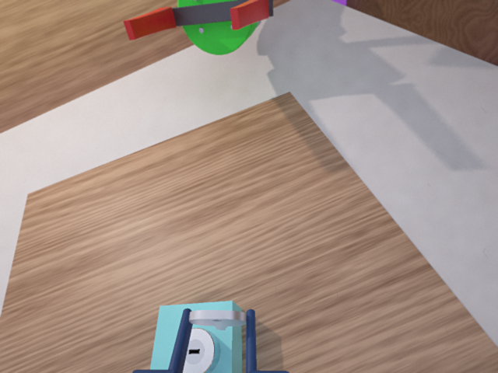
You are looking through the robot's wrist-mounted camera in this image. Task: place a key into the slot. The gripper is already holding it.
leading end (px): [223, 328]
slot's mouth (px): [194, 351]
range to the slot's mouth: 18.2 cm
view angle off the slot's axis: 21°
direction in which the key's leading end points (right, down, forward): [-0.02, 0.56, 0.83]
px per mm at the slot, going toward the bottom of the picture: 2.1
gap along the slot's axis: 1.77 cm
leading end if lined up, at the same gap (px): [182, 350]
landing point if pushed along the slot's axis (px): [231, 331]

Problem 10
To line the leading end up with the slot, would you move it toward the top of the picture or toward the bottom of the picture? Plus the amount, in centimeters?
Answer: 1.43 cm down

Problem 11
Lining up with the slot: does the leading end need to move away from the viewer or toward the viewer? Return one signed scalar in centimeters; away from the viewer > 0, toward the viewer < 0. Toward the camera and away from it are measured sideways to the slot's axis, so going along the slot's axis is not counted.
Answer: 1.94

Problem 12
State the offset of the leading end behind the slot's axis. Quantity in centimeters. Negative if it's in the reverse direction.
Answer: -1.94

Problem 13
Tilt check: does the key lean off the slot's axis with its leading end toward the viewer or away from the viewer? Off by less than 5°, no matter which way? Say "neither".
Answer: away

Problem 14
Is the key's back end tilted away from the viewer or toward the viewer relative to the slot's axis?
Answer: toward

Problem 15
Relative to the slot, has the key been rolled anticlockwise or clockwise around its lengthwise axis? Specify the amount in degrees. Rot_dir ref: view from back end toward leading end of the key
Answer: 2° clockwise

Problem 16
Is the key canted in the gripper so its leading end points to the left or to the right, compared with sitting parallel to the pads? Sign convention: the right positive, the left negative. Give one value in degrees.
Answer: 0
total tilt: 12°
